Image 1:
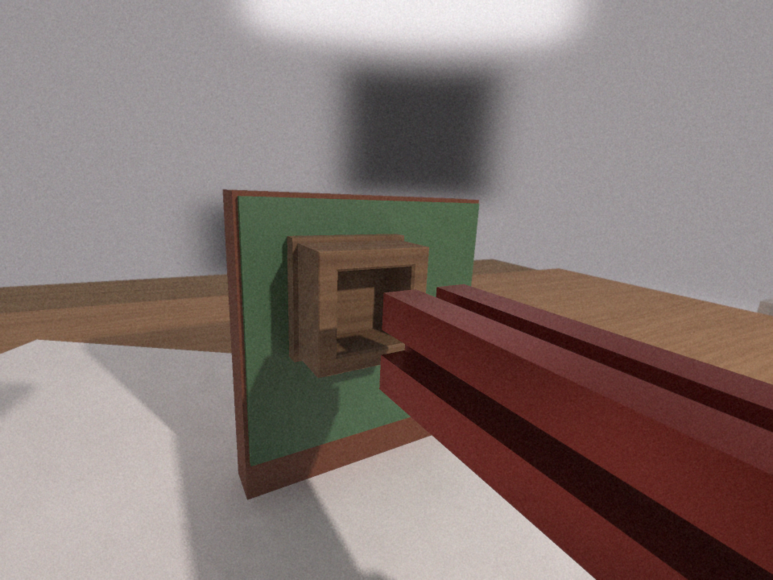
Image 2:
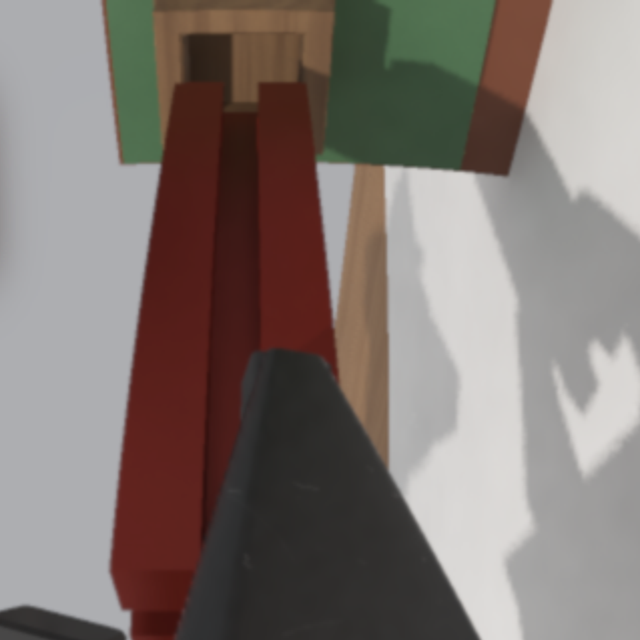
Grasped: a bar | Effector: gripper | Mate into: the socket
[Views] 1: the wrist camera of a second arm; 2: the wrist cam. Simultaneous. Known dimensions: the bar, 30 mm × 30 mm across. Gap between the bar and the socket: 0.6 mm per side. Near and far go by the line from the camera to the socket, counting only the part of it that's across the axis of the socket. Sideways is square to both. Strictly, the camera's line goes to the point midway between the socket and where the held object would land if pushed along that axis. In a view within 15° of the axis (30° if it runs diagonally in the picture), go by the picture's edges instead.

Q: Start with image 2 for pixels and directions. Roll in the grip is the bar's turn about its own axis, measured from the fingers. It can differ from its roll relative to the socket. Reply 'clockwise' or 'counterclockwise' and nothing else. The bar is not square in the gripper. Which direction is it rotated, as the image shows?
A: counterclockwise
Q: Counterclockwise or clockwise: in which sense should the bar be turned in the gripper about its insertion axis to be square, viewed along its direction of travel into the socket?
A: Clockwise
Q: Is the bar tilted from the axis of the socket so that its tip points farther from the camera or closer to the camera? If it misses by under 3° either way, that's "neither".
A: neither
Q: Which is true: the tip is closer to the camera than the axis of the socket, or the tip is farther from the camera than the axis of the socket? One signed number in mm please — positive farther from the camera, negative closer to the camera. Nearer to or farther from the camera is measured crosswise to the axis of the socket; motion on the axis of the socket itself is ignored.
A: 0.0
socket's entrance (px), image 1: [376, 310]
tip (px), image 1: [423, 334]
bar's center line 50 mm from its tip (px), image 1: [567, 414]
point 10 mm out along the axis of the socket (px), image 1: [390, 318]
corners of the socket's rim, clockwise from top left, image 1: [338, 272], [413, 266], [408, 342], [337, 356]
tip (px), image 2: [240, 135]
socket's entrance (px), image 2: [243, 85]
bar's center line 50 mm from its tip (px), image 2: [238, 257]
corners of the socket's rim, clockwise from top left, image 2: [182, 35], [304, 35], [299, 133], [187, 133]
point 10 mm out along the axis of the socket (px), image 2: [242, 101]
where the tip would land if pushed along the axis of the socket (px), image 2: [241, 85]
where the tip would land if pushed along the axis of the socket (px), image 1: [376, 309]
